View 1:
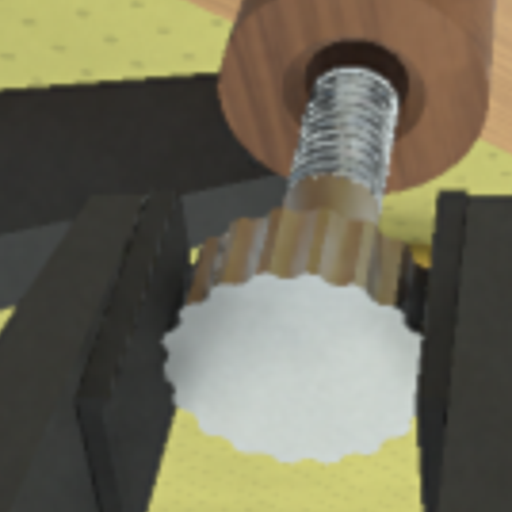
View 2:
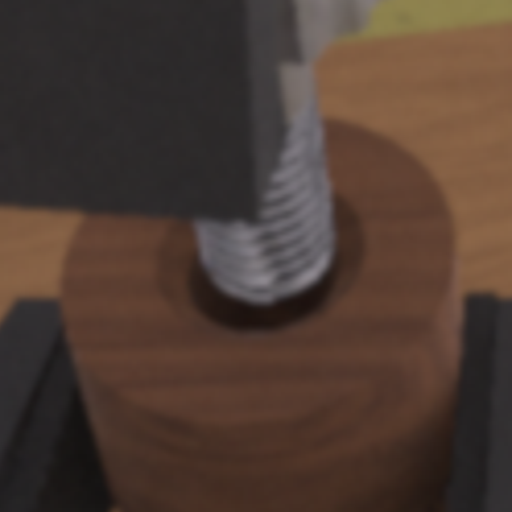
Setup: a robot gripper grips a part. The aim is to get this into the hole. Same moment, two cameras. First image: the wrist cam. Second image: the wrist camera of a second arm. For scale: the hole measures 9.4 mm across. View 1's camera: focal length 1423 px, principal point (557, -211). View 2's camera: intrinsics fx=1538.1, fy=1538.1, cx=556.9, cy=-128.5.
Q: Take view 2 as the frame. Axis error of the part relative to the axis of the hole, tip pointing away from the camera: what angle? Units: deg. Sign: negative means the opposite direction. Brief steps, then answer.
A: If it were straight, the part would be seen about 41° from end-on
It's seen about 41° from end-on
Its rear end leans 41 - 41 = 0°
=> 0
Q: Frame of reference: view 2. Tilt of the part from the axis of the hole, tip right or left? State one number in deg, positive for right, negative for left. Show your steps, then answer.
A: Tip at (269, 251)
10 mm back along its center line: (251, 135)
If it were straight, that would be at (251, 135)
The difference has a component of 0.4 px left
At about 17.88 px/mm, that's 0.4 / 17.88 = 0.0 mm
Its rear end leans asin(0.0 / 10) = 0° that way
=> 0
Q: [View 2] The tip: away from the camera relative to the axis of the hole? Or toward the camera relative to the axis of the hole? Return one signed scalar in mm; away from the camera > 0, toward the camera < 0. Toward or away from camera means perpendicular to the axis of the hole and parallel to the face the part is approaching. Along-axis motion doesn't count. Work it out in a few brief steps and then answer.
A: View 2: tip at (269, 251), hole at (261, 252)
View 1: tip at (354, 100), hole at (354, 94)
Let g be the gap along the axis, d the offset away from view 2's camera, and s the offset to the right in view 2
s ≈ 0.5 mm
In view 2 it looks 0.0 mm out along the axis: 0.66 g + 0.75 d = 0.0
In view 1 it looks 0.5 mm out along the axis: 0.65 g - 0.41 d + 0.64 s = 0.5
Solving: g = 0.2 mm, d = -0.2 mm
=> -0.2
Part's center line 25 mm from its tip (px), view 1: (307, 324)
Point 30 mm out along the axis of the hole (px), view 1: (298, 374)
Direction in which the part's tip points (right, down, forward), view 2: [-0.01, 0.81, 0.59]
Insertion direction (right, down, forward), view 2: [-0.01, 0.81, 0.58]
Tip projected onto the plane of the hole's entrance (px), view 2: (270, 253)
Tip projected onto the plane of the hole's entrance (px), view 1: (354, 98)
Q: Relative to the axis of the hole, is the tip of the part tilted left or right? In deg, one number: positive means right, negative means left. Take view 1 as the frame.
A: 0
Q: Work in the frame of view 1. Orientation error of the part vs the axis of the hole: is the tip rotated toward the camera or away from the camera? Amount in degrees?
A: 0 degrees
